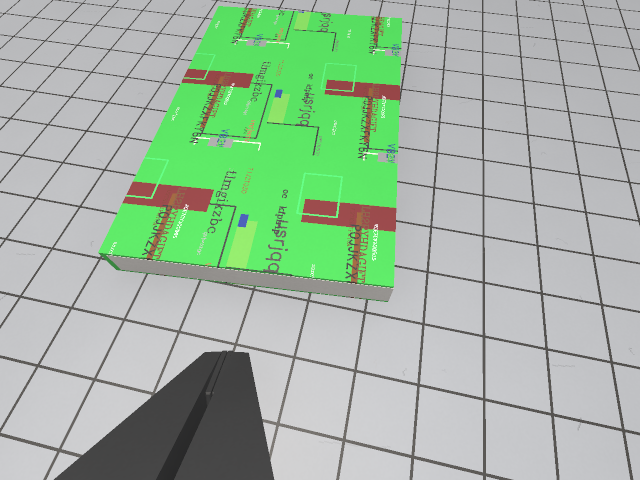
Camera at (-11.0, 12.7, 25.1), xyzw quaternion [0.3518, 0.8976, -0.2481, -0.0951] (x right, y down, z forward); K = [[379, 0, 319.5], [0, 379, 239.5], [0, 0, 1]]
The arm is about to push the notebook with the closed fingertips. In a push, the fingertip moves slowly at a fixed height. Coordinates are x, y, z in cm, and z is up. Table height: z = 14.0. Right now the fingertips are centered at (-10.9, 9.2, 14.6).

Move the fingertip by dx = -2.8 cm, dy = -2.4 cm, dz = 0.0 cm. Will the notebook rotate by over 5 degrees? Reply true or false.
false

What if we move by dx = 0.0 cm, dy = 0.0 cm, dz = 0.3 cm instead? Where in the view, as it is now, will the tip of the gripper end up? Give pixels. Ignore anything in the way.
(226, 356)
